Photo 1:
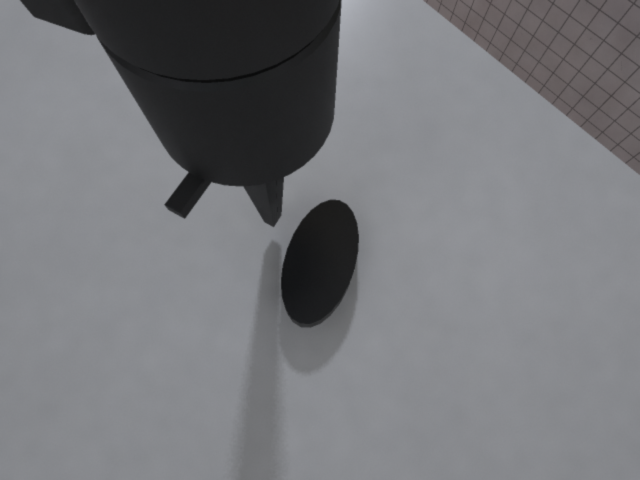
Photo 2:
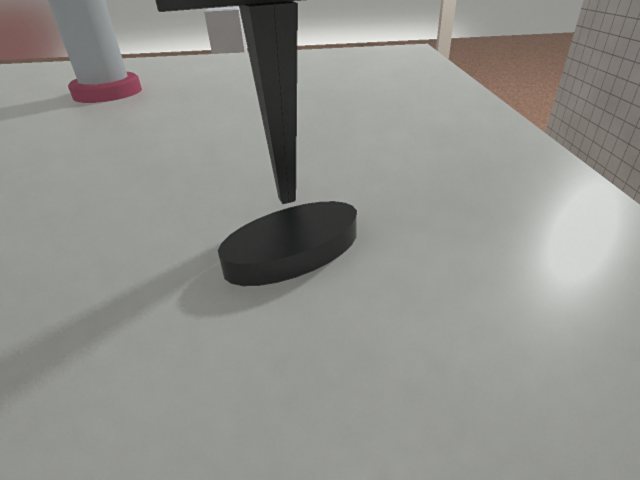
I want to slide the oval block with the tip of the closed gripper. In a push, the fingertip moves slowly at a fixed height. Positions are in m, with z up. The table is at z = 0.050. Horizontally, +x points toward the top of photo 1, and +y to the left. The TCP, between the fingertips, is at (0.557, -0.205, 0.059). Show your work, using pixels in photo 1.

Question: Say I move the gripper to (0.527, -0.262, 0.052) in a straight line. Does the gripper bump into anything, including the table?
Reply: Path of the gripper's tip: (273, 219) to (355, 265)
Height above the table: 0.009 m to 0.002 m
After 0.015 m, a finger hits the oval block at (296, 228).
Answer: Yes.
